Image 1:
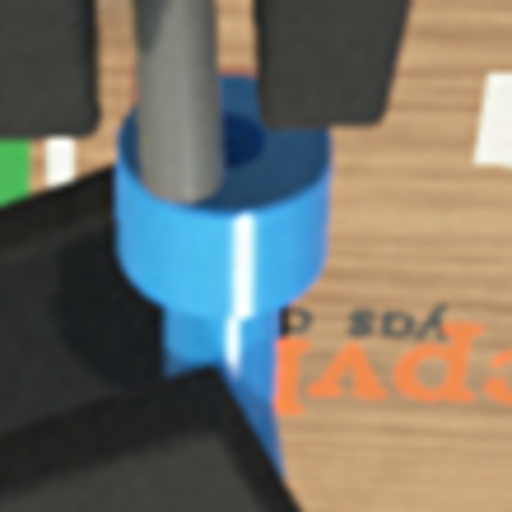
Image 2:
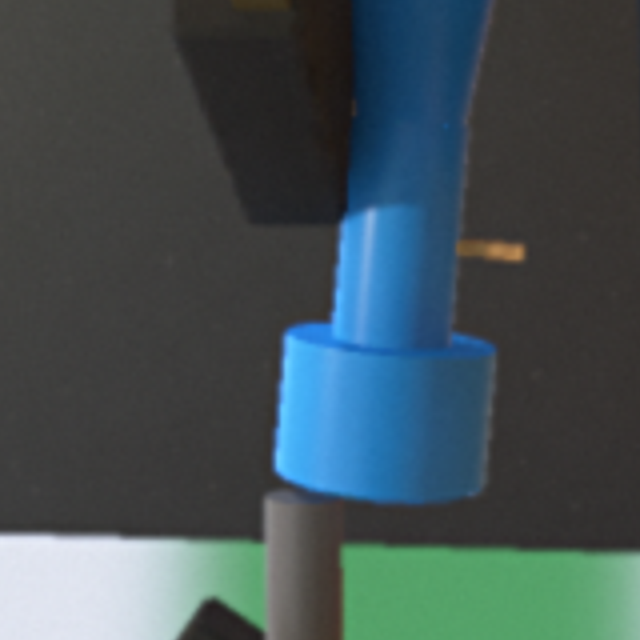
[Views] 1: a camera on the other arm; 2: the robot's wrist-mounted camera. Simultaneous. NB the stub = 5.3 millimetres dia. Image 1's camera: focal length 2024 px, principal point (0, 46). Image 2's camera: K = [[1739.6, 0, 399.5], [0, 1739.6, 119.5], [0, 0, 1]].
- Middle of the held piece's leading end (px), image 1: (223, 139)
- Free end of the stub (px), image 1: (182, 177)
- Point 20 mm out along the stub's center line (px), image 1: (192, 400)
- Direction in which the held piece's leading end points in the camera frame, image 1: [-0.06, -0.78, -0.63]
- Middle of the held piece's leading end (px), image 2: (379, 477)
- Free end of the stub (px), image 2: (304, 496)
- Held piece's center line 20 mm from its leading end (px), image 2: (404, 194)
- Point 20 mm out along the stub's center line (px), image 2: (304, 205)
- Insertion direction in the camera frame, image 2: [0.00, 1.00, -0.02]
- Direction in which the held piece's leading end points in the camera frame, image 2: [-0.09, 1.00, 0.02]
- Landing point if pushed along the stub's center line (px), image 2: (380, 488)
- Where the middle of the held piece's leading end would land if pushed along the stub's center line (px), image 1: (223, 130)

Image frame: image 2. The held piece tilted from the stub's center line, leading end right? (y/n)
No

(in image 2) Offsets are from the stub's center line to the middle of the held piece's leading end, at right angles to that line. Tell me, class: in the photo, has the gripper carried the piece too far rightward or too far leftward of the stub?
It has carried it too far rightward.

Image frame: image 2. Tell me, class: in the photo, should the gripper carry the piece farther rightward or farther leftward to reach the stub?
It should carry it farther leftward.

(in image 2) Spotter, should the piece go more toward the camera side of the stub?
Yes

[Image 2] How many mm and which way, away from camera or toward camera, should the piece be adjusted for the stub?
2.5 mm toward the camera.

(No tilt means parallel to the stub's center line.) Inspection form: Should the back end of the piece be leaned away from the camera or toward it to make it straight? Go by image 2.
The back end should be leaned 2° away from the camera.

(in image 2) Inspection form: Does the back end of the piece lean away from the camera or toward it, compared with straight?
The back end leans 2° toward the camera.
